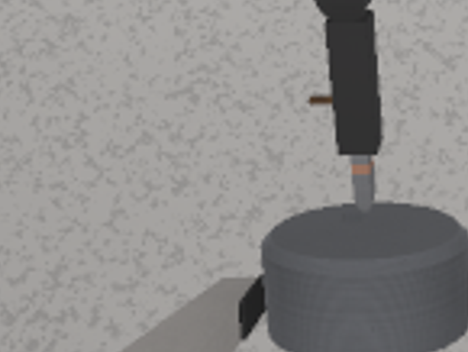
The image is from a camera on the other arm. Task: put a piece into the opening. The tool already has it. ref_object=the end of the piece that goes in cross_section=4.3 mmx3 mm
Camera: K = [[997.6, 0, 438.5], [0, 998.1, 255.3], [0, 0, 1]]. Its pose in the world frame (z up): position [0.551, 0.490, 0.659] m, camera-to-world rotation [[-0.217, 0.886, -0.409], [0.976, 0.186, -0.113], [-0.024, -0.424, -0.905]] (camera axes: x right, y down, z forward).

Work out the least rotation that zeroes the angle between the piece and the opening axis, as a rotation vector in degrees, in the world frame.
[1, -9, -1]

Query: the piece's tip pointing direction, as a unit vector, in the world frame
[0.58, 0.16, -0.80]

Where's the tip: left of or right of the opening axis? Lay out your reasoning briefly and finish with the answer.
Tip at (366, 208), opening at (352, 217)
Gap along the axis ≈ 1.9 mm
Pushed straight in, it lands at (366, 219)
Its miss has a component of 14.5 px right
Scale that way ≈ 5.82 px/mm
Offset = 14.5 / 5.82 = 2.5 mm
Answer: right

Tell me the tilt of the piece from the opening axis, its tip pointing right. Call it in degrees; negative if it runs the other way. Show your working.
Tip at (366, 208)
30 mm back along its center line: (351, 35)
If it were straight, that would be at (357, 30)
The difference has a component of 7.2 px left
At about 6.3 px/mm, that's 7.2 / 6.3 = 1.1 mm
Its tail end leans asin(1.1 / 30) = 2° that way, so its tip points right
Answer: 2

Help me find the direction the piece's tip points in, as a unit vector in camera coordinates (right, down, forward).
[0.05, 0.88, 0.47]
